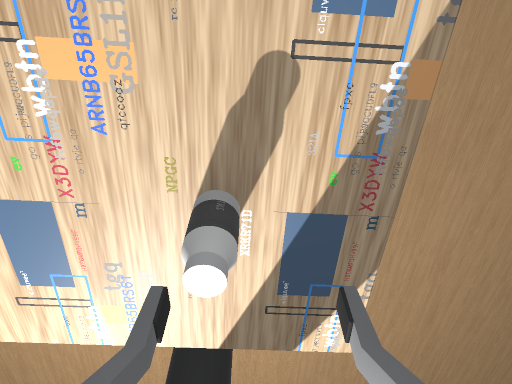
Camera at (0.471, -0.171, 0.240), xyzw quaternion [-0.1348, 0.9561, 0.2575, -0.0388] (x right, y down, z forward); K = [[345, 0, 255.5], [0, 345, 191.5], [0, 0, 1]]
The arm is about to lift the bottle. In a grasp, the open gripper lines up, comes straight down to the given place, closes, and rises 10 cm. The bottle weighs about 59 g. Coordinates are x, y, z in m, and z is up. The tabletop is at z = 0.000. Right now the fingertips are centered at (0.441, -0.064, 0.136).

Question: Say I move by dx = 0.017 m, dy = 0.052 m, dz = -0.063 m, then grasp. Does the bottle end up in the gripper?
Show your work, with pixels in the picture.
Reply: Open fingertips: (150, 272) and (260, 273)
Their height above the table: 0.073 m
Way in: clear.
The fingers overlap it by 0.008 m from their tips.
Width at the pads: 0.027 m
Once gripped, the pads press on it head-on.
Weight: about 59 g
Center of mass: (212, 237), 0.001 m horizontally from the middle of where it's gripped
The pads can hold that.
Answer: Yes
